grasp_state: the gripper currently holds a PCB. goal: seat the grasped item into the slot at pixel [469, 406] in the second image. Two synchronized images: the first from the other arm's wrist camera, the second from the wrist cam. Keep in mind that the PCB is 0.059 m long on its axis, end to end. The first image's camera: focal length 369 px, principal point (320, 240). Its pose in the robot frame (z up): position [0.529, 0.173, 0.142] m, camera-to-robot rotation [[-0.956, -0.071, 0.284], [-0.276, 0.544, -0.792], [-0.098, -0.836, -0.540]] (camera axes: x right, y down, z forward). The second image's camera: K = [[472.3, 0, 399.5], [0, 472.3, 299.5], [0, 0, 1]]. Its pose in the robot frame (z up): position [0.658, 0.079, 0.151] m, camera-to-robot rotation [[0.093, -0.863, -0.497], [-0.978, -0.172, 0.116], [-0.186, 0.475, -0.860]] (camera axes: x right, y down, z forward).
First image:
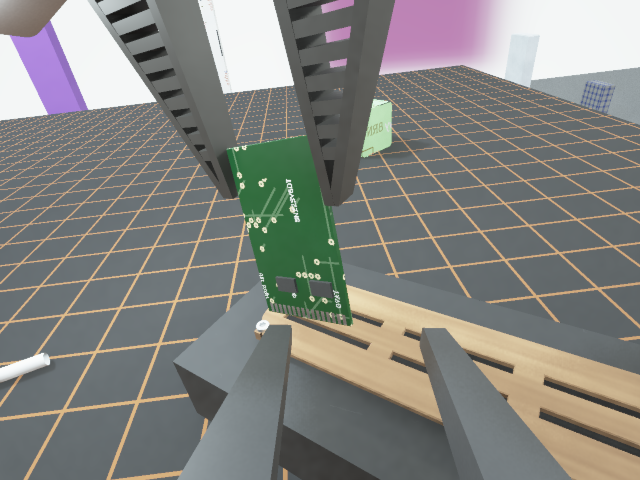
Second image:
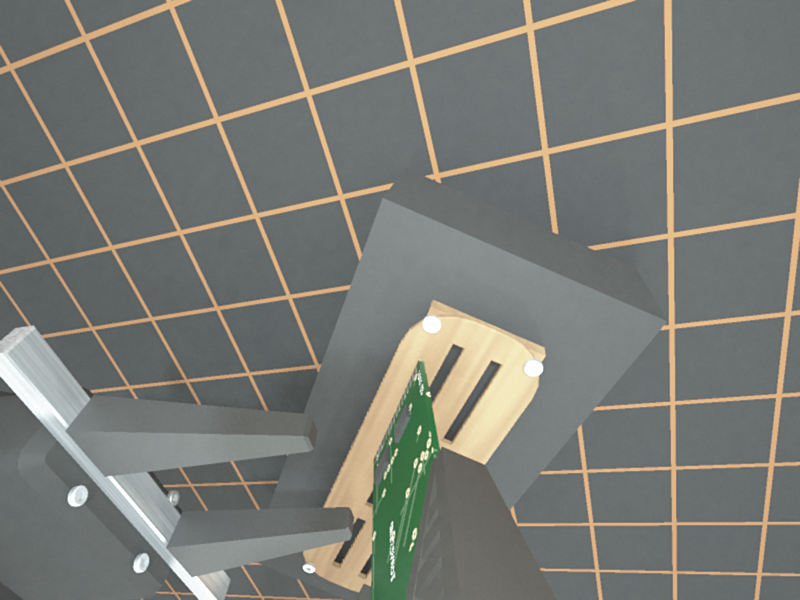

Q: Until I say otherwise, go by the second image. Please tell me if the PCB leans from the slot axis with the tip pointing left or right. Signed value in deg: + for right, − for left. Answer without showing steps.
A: -12

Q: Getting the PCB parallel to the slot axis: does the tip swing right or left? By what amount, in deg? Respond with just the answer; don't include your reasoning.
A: right, 12°

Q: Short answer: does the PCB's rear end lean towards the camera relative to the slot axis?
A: yes

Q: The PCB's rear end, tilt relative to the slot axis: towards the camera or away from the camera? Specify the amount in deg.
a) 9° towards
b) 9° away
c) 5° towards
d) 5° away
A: a

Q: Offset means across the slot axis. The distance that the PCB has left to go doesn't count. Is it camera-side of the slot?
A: Yes.

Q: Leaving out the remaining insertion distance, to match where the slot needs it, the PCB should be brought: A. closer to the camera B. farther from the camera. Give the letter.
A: B
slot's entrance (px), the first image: (340, 309)
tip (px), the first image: (308, 317)
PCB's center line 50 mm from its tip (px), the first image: (274, 170)
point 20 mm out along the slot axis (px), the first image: (336, 269)
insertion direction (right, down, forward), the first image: [0.10, 0.84, 0.54]
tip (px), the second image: (397, 411)
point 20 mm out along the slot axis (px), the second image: (465, 456)
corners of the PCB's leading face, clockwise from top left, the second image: (418, 358), (424, 360), (378, 459), (373, 458)
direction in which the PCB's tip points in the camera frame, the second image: [-0.04, -0.36, 0.93]
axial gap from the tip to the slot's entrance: 14.1 mm
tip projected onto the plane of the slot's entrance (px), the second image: (406, 379)
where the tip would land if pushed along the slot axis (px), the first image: (312, 345)

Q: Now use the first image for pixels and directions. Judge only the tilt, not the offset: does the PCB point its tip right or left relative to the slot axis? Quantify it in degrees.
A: right, 4°

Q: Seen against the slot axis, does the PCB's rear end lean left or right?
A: left
